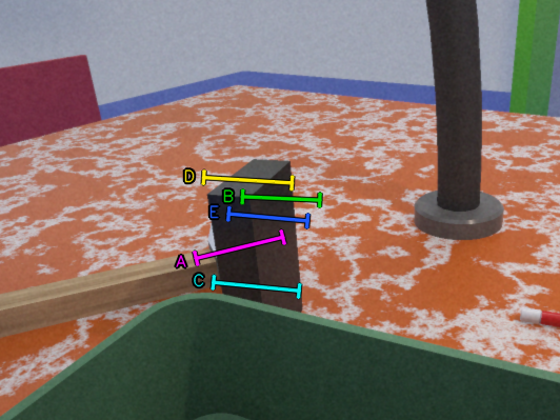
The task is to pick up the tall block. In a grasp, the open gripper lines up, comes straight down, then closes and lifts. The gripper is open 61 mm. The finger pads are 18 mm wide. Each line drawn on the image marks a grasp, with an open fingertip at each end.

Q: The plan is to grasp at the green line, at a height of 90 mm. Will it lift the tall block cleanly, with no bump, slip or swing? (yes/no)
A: no
